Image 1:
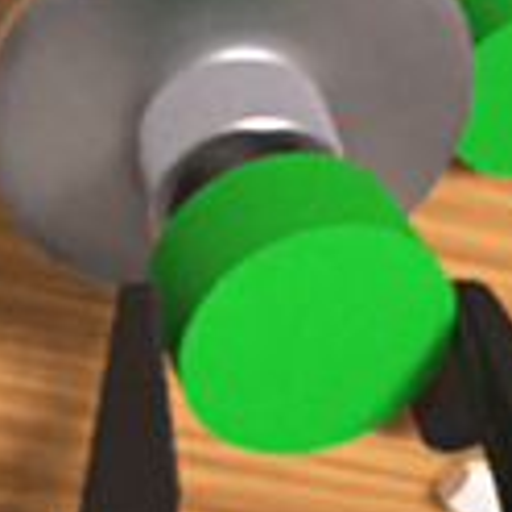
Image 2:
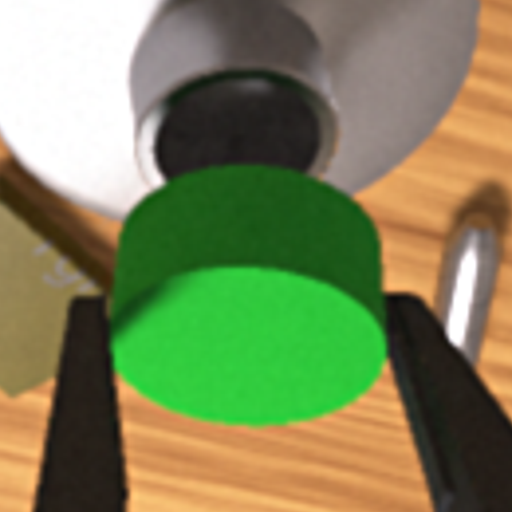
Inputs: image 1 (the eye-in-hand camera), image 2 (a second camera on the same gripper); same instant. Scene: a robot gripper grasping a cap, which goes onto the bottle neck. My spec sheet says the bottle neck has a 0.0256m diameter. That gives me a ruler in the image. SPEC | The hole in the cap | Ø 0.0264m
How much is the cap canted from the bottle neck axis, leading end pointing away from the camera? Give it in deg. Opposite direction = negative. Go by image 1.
4
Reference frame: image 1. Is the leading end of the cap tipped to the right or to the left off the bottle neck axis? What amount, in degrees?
Left, 8°
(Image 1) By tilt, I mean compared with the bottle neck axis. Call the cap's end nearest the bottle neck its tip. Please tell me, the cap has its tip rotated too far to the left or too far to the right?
Too far to the left.
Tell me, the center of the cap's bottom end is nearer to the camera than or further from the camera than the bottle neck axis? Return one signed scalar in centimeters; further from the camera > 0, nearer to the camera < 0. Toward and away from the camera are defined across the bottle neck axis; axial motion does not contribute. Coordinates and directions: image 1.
-0.33
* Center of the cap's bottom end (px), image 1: [274, 267]
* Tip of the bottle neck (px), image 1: [251, 206]
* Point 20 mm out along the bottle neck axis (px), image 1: [282, 317]
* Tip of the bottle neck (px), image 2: [236, 145]
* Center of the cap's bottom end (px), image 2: [247, 251]
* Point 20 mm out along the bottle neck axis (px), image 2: [253, 260]
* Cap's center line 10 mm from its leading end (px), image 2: [245, 318]
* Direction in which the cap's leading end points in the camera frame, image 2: [0.14, -0.77, 0.62]
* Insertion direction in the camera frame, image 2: [0.03, -0.71, 0.71]
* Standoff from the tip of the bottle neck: 1.52 cm
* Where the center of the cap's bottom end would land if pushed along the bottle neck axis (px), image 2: [235, 166]
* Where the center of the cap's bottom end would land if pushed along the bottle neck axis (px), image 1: [251, 184]
